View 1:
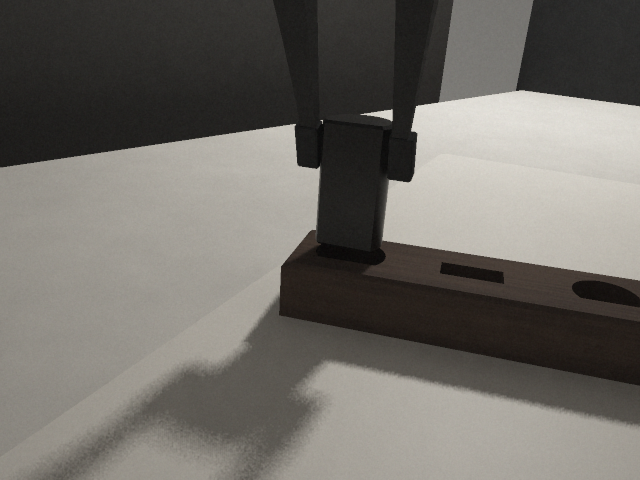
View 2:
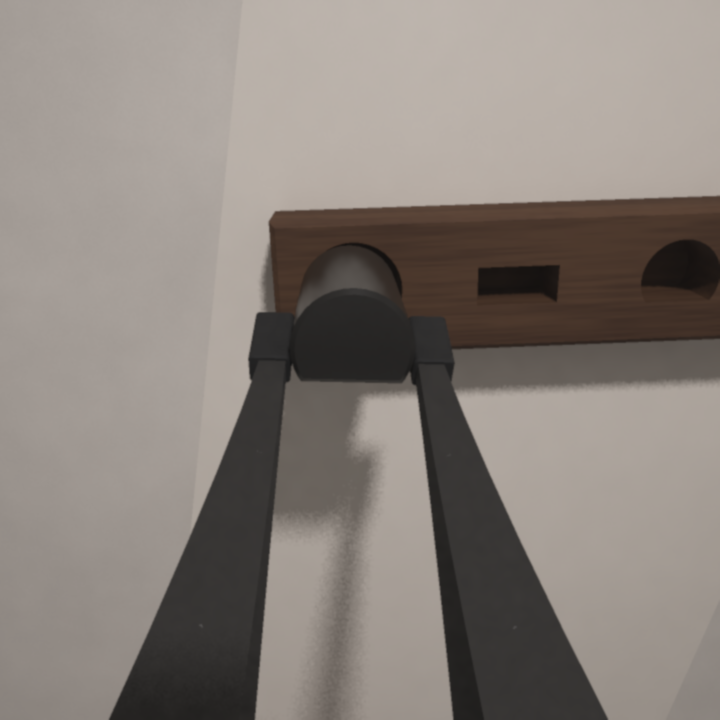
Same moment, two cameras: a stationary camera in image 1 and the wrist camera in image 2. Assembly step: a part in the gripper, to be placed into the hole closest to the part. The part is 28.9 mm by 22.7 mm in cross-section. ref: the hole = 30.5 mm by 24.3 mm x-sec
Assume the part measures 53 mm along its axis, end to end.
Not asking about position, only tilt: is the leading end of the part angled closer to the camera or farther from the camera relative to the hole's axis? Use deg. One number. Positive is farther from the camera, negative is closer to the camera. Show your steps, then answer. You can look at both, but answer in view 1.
If it were straight, the part would be seen about 68° from end-on
It's seen about 68° from end-on
Its back end leans 68 - 68 = 0°
=> 0
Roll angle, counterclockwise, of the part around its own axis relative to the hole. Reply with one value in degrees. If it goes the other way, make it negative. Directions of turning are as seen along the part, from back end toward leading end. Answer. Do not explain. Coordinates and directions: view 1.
-4
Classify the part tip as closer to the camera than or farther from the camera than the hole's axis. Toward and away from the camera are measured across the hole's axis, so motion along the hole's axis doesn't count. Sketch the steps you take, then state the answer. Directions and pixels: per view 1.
View 1: leading end at (348, 242), hole at (350, 252)
View 2: leading end at (348, 292), hole at (353, 291)
Let g be the gap along the axis, d the offset away from view 1's camera, and s the offset to the right in view 1
s ≈ -1.5 mm
In view 1 it looks 4.5 mm out along the axis: 0.92 g + 0.39 d = 4.5
In view 2 it looks 0.1 mm out along the axis: 0.25 g - 0.96 d - 0.11 s = 0.1
Solving: g = 4.4 mm, d = 1.2 mm
=> farther
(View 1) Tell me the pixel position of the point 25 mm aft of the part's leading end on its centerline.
(353, 187)
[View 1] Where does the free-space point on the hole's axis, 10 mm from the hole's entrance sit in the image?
(352, 231)
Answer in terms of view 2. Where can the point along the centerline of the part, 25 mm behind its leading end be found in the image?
(350, 315)
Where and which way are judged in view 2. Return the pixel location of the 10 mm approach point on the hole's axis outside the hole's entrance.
(354, 299)
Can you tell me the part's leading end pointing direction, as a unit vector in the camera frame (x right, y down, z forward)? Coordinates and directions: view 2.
[-0.04, -0.35, 0.94]
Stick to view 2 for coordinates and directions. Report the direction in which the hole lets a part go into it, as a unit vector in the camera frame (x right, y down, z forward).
[-0.04, -0.35, 0.94]
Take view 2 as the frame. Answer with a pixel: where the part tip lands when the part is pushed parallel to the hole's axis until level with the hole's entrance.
(348, 288)
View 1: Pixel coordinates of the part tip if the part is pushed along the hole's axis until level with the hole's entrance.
(347, 251)
